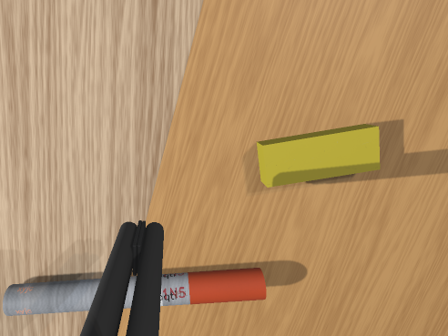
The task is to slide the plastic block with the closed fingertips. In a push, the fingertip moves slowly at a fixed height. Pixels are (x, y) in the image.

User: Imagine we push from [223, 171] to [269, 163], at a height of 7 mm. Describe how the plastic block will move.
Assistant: It slides along with almost no turn.
